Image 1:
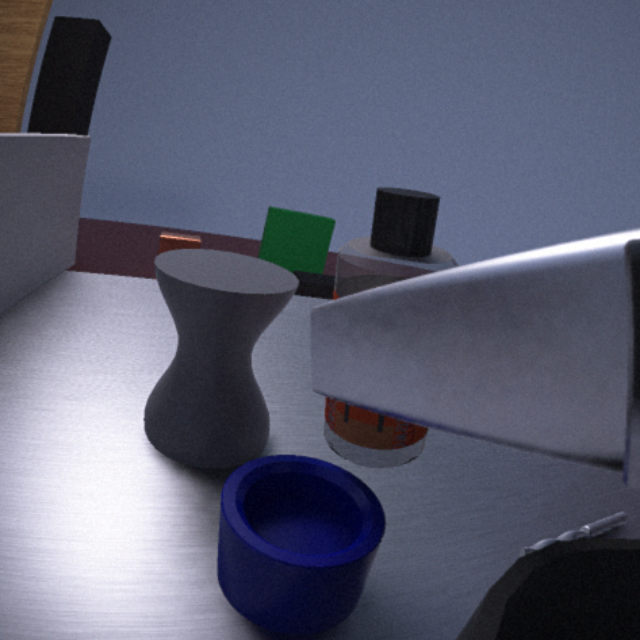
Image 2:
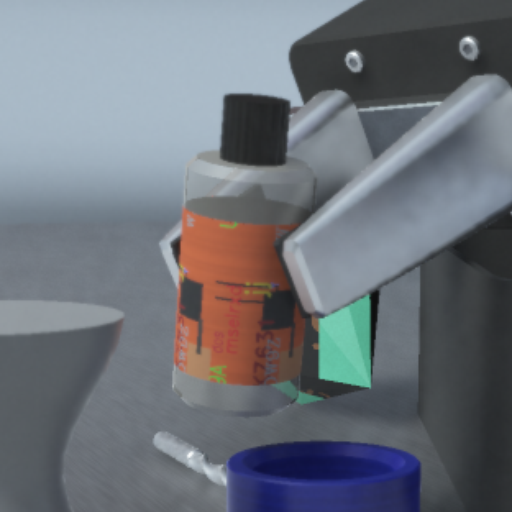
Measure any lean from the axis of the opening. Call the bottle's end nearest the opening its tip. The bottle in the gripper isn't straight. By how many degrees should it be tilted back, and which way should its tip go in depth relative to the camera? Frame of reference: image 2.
8.5°, tip toward the camera

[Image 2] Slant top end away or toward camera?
away

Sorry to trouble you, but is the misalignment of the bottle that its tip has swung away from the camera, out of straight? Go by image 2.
Yes

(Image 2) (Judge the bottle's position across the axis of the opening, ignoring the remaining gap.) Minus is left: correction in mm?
18 mm

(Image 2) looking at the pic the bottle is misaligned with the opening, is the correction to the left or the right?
to the right

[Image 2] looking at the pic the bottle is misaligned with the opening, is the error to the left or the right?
to the left

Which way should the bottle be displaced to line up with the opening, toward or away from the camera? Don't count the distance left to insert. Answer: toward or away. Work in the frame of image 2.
toward

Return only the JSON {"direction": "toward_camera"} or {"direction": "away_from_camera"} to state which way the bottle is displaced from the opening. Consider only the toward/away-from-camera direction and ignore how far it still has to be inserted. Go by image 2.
{"direction": "away_from_camera"}

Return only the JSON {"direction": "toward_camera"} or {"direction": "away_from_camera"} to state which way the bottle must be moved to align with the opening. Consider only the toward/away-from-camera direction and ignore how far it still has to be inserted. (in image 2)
{"direction": "toward_camera"}

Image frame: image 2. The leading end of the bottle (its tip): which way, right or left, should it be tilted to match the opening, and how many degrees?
Right, 4.6°
